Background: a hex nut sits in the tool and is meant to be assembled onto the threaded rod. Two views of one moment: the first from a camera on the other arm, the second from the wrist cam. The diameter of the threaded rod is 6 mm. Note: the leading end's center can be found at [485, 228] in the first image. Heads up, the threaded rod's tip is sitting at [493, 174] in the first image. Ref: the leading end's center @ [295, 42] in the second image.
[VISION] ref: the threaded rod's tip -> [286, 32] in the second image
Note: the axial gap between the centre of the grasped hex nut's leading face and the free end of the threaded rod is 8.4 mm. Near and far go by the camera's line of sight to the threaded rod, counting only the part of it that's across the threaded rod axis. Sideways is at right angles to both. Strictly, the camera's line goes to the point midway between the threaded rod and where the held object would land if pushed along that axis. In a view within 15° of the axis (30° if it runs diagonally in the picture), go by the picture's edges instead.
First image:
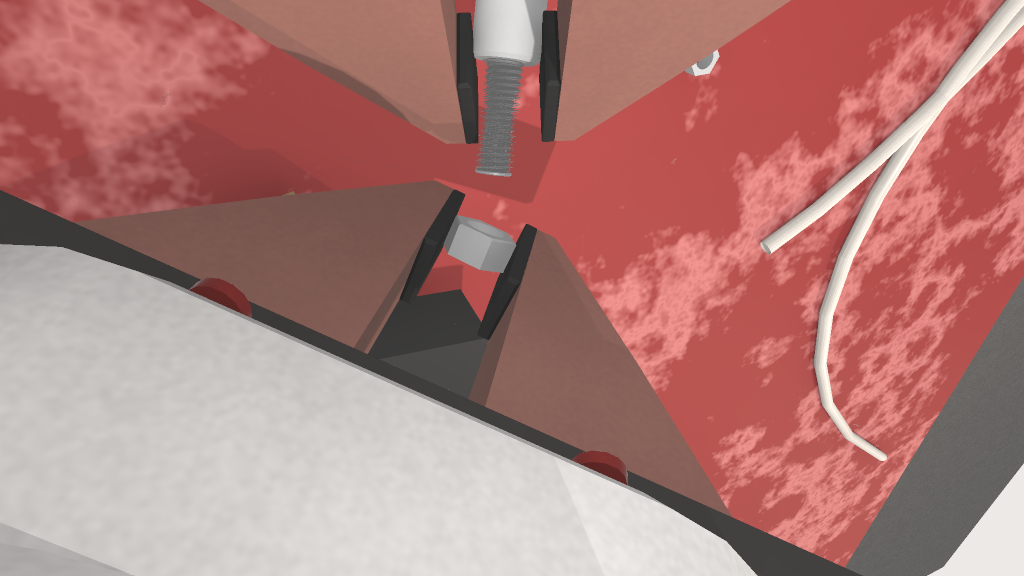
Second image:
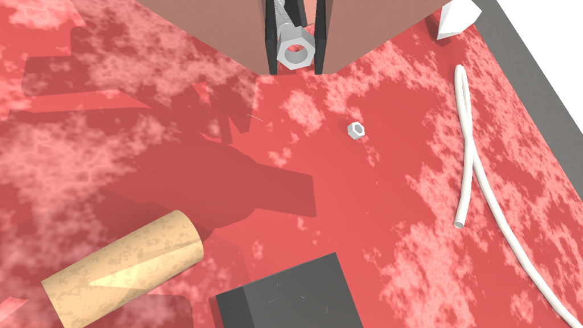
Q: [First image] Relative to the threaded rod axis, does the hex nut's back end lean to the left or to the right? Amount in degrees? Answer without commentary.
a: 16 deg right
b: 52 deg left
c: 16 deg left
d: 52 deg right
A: c
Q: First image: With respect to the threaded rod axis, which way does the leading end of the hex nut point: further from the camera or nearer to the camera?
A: Nearer
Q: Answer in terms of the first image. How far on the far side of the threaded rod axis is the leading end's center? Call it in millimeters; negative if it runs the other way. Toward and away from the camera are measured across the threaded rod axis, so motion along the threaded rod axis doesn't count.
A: -2.0
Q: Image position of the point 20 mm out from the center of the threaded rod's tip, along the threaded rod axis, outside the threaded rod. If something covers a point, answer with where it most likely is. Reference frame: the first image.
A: [480, 296]
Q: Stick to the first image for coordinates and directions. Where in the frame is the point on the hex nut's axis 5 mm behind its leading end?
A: [473, 257]
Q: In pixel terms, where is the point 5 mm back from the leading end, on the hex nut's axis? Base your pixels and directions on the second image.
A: [296, 54]
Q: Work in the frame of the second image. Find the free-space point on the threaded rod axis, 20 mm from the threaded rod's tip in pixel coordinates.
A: [310, 74]
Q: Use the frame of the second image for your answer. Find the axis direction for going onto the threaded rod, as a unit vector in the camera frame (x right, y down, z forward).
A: [-0.32, -0.77, 0.55]
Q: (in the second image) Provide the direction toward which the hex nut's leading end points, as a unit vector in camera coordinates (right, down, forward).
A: [-0.04, -0.83, 0.56]
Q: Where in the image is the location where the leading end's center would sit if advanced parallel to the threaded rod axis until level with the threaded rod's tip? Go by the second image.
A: [285, 26]
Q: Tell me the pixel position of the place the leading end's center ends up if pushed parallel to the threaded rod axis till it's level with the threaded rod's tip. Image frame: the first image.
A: [491, 174]
